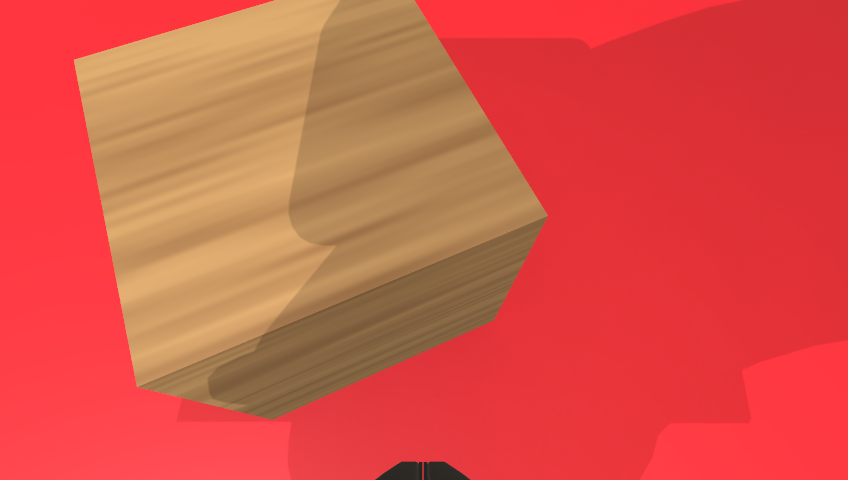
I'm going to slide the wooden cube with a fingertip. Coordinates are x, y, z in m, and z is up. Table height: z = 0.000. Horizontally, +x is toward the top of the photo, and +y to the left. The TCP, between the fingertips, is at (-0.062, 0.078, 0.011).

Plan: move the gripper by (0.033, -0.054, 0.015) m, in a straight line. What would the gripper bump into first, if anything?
Nothing
